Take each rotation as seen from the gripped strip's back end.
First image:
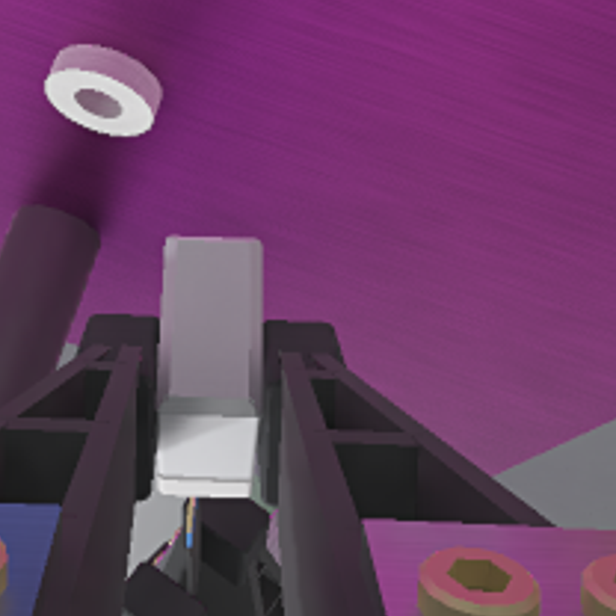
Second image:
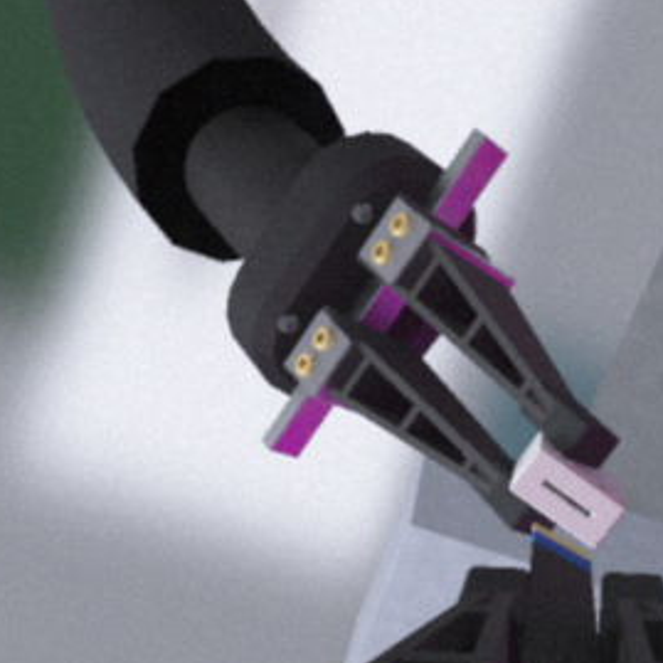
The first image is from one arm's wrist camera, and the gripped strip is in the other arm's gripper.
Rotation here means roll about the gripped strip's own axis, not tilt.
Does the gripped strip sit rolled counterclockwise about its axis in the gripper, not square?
No
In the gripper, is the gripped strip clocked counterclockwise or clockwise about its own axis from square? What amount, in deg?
28 degrees clockwise
